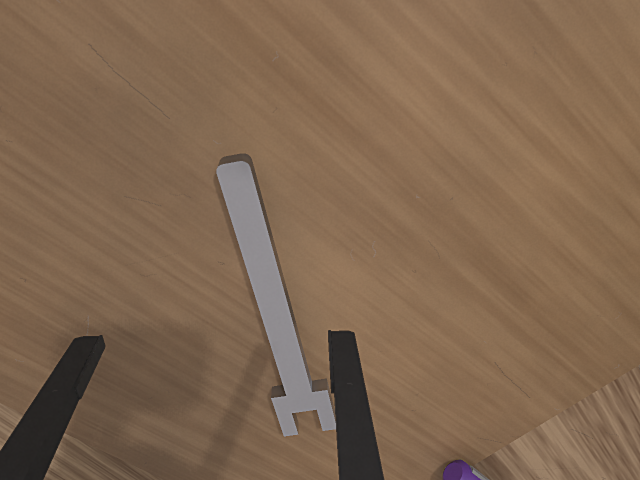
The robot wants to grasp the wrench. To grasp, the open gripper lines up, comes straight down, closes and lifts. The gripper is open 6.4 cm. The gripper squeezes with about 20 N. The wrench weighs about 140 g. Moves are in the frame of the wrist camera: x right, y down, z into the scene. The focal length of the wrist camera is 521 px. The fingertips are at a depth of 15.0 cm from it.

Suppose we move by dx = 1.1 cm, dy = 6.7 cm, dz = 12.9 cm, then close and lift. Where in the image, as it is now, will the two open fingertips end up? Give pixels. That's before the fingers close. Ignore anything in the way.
[225, 419] and [345, 416]

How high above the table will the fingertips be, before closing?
0.4 cm

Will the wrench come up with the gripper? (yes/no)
yes
